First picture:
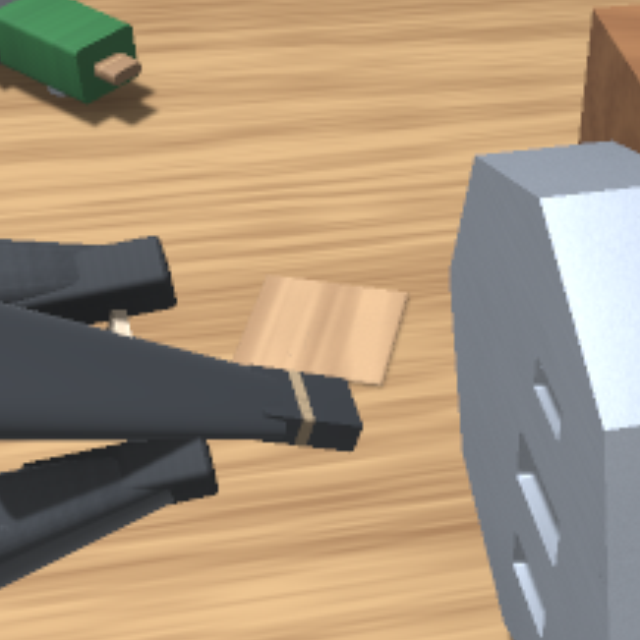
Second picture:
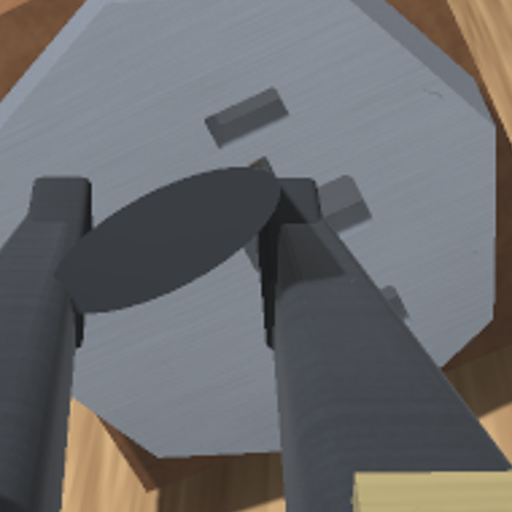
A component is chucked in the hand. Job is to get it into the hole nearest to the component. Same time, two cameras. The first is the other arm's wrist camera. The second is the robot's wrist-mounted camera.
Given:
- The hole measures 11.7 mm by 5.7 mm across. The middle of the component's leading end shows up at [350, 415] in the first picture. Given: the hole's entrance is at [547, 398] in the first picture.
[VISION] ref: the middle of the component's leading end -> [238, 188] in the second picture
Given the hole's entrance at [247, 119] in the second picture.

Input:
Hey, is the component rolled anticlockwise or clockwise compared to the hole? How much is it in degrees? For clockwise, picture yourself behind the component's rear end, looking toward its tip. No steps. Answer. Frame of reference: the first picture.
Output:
3 degrees anticlockwise
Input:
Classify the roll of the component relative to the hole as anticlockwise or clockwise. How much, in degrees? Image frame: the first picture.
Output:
3 degrees anticlockwise
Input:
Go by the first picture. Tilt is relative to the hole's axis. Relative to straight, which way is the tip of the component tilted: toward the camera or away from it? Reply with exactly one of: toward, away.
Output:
away
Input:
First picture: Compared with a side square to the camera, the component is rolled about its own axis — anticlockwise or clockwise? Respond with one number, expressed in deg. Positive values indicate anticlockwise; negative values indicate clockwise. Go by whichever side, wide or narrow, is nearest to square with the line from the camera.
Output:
-36
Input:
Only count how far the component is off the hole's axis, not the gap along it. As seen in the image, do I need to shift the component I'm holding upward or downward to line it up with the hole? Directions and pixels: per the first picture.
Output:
downward
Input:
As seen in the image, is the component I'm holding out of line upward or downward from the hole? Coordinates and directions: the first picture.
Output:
upward
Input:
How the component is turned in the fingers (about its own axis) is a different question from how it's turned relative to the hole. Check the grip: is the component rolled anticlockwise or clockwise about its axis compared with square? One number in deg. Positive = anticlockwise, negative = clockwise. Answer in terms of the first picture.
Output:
+29
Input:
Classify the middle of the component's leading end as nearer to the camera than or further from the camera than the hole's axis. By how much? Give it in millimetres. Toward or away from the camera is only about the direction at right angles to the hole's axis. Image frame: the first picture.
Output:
0.6 mm nearer
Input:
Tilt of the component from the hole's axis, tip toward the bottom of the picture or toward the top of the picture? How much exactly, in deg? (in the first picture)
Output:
15 degrees down
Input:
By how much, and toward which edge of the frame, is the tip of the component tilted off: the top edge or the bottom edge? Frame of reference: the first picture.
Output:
15° toward the bottom edge
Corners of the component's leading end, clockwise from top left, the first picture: [346, 380], [363, 426], [353, 450], [337, 404]
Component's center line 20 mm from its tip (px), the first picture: [198, 395]
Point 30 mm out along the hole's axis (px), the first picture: [326, 431]
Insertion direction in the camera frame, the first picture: [0.96, -0.17, 0.22]
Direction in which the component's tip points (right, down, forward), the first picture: [0.88, 0.07, 0.47]
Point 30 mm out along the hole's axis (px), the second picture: [248, 207]
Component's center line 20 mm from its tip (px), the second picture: [211, 207]
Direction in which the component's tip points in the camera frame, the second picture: [0.22, -0.15, 0.96]
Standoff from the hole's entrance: 26.7 mm
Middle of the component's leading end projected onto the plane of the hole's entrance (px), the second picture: [238, 111]
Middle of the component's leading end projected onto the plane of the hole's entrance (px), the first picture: [546, 386]
